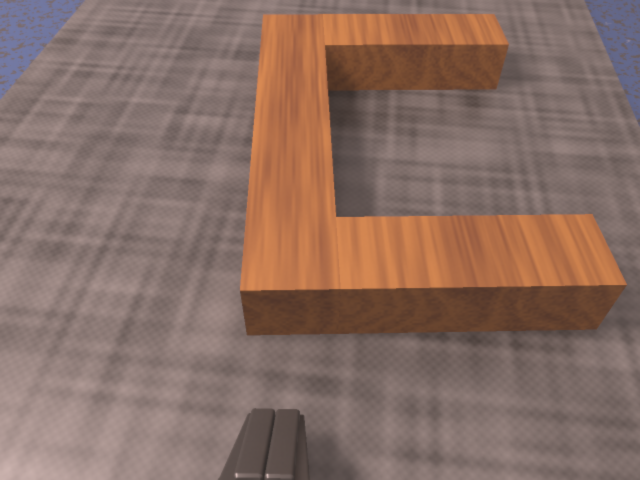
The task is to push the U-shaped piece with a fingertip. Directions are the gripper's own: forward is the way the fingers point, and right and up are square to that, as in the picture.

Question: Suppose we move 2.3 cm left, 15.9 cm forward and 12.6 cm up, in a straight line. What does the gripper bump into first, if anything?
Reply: The U-shaped piece
